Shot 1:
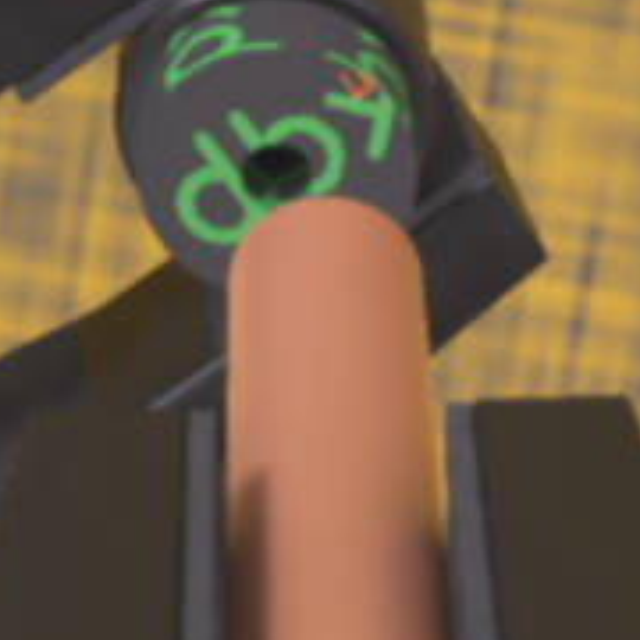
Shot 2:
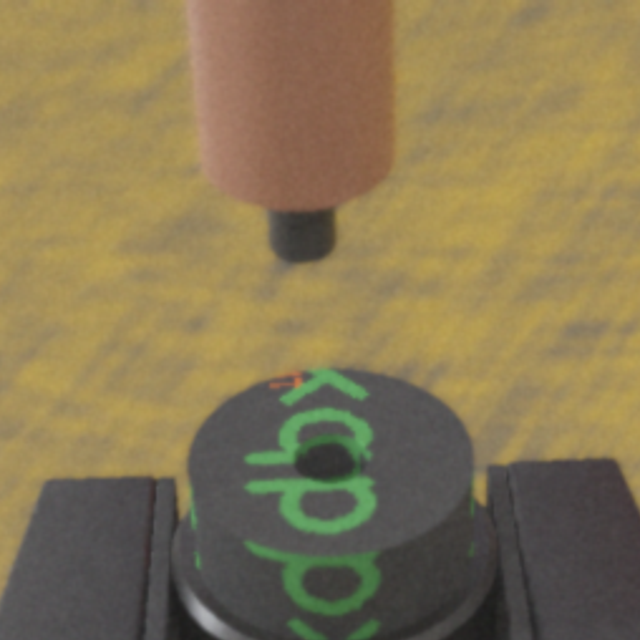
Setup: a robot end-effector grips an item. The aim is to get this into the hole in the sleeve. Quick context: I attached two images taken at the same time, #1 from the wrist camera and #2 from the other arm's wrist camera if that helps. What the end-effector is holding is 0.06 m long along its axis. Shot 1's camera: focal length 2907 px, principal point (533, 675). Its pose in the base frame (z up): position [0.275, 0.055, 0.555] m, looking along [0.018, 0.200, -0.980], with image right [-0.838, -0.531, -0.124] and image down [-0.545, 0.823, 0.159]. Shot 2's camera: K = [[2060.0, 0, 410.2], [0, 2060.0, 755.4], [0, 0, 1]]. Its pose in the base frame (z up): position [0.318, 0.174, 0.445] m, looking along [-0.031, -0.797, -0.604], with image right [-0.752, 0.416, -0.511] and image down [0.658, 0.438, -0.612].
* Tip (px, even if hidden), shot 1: (323, 231)
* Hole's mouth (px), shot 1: (277, 176)
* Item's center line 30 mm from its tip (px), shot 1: (336, 551)
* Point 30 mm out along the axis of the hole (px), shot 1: (280, 464)
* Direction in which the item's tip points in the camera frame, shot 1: [-0.08, -0.61, 0.79]
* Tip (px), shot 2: (302, 244)
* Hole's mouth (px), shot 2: (330, 458)
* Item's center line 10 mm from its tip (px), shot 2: (294, 73)
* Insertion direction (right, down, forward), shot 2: [0.00, 0.66, 0.75]
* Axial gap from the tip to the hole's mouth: 12 mm
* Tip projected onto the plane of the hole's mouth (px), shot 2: (311, 416)
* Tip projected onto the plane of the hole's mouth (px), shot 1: (320, 131)

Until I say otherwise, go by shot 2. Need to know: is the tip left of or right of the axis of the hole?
Left

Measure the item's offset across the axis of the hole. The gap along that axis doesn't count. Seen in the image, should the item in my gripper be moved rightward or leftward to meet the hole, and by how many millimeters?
Rightward, 1 mm

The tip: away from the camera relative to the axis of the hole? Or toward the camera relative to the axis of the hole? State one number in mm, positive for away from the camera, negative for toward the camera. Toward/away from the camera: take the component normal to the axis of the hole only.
4
